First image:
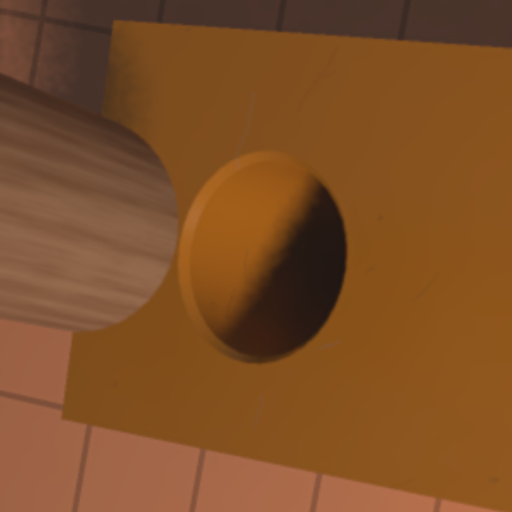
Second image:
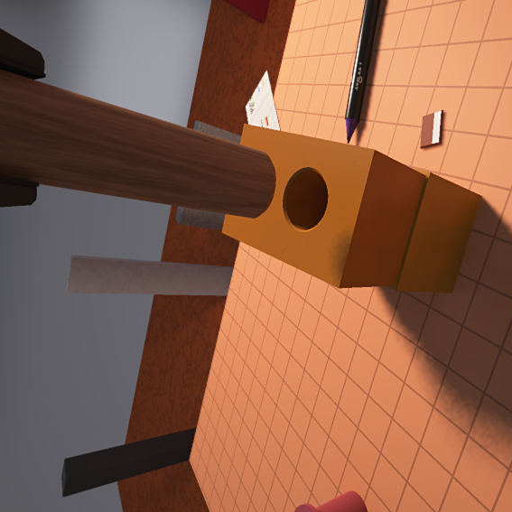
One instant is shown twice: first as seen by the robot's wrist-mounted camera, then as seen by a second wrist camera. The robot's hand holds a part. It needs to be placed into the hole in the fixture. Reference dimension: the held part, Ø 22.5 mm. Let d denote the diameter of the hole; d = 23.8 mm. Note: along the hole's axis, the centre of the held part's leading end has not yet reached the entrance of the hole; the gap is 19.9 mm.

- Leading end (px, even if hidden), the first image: (93, 227)
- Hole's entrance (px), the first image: (260, 257)
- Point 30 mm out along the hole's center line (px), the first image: (19, 194)
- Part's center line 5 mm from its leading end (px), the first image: (56, 216)
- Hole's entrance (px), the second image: (304, 199)
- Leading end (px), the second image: (262, 186)
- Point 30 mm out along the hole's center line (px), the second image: (228, 181)
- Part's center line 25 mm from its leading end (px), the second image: (174, 165)
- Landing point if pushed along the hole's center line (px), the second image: (309, 198)
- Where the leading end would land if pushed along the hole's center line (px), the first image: (243, 265)

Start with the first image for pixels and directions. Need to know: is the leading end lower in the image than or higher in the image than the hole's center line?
Lower

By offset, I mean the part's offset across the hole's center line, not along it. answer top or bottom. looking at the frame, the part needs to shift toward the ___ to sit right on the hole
top

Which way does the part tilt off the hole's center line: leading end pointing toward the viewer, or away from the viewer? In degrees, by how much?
10 degrees away

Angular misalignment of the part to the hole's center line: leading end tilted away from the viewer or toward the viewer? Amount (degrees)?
10 degrees away

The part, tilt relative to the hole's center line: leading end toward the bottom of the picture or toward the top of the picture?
Down

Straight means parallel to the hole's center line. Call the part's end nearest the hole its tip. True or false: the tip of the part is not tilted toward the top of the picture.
True

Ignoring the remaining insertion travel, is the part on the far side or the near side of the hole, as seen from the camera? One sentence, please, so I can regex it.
It is on the far side.

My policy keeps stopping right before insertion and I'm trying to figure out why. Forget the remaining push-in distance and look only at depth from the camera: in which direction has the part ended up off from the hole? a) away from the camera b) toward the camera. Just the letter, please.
a

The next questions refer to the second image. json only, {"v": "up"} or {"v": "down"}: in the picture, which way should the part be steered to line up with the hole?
{"v": "down"}

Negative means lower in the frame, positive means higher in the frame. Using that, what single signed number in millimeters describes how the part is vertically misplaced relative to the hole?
+1.1 mm
